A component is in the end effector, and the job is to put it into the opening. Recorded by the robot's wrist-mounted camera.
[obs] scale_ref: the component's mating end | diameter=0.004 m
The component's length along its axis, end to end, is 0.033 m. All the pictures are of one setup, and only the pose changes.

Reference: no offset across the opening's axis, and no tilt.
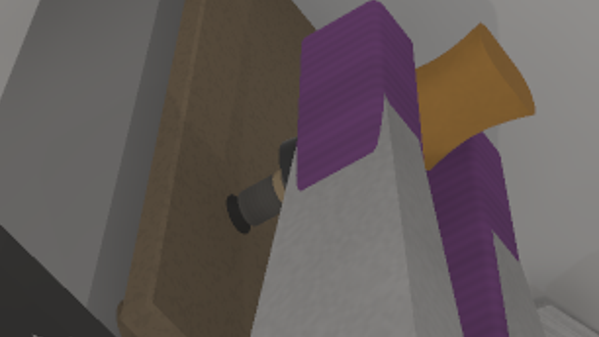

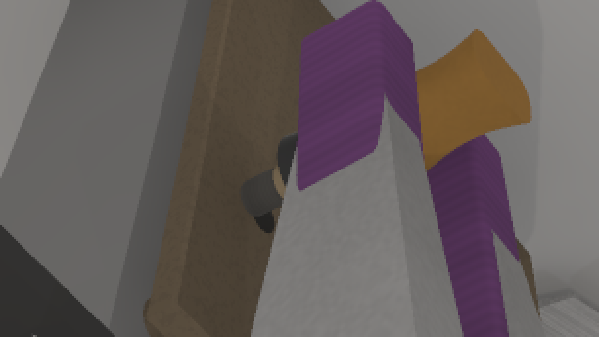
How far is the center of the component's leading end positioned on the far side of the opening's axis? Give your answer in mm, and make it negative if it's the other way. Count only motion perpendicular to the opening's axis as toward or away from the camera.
-1.8
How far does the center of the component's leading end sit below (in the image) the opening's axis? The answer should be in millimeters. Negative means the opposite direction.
-2.0
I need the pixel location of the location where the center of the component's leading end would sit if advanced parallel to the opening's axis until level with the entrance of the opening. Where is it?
[248, 200]

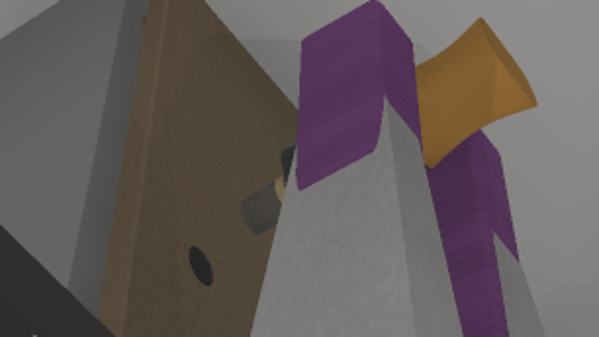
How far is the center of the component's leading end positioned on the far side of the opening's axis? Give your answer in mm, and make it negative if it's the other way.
-1.4
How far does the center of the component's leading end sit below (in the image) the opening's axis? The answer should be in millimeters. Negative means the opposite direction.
-1.7
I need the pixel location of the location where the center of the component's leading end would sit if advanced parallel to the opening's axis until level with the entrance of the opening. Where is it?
[188, 254]

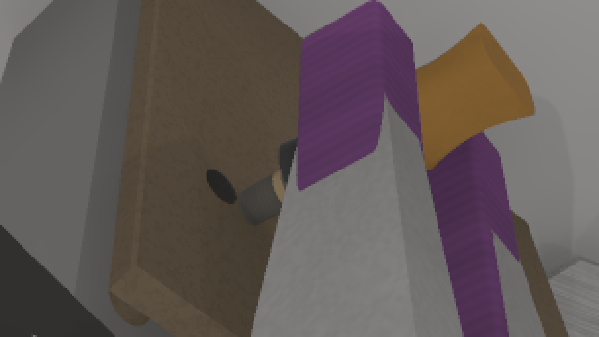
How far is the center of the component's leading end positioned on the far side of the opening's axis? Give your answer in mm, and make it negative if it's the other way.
0.4
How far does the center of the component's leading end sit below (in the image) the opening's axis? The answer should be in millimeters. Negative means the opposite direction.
3.8
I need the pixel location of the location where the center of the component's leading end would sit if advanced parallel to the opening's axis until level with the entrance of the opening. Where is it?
[244, 212]

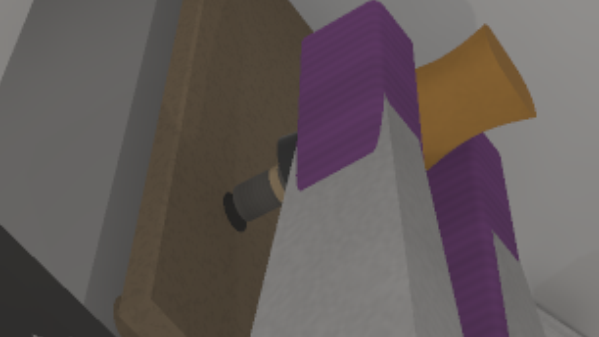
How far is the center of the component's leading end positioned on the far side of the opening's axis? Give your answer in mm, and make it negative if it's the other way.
-1.2
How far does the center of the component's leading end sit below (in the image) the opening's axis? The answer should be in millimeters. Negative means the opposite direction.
-0.4
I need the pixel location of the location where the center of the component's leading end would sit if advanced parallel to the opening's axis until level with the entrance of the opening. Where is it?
[229, 210]
